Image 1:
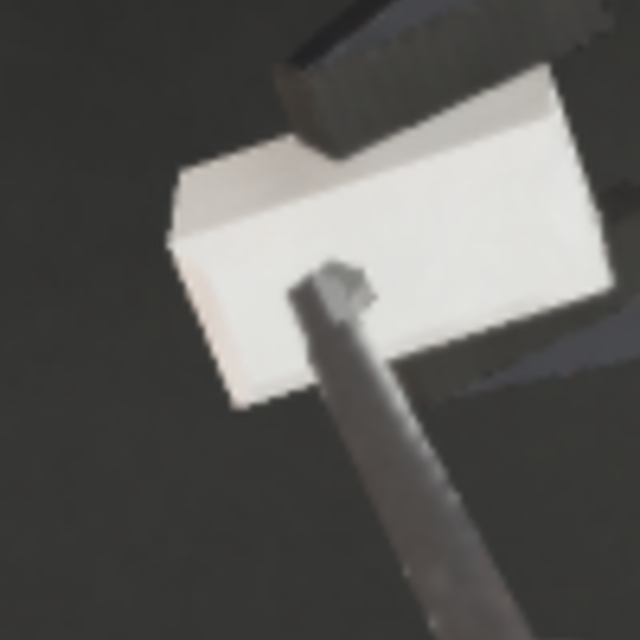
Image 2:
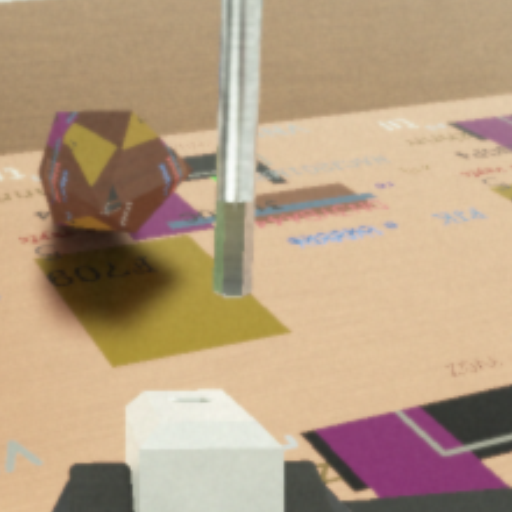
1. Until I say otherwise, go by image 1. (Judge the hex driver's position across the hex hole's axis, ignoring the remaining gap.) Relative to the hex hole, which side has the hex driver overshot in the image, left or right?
Left

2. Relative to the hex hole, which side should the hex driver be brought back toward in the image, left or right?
Right

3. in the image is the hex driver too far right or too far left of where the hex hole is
too far left

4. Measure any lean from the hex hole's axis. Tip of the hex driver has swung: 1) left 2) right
1

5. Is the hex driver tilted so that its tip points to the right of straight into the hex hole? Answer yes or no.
no

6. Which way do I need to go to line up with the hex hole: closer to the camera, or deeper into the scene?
Deeper into the scene.

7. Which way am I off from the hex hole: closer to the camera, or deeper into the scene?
Closer to the camera.

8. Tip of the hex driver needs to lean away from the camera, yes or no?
No
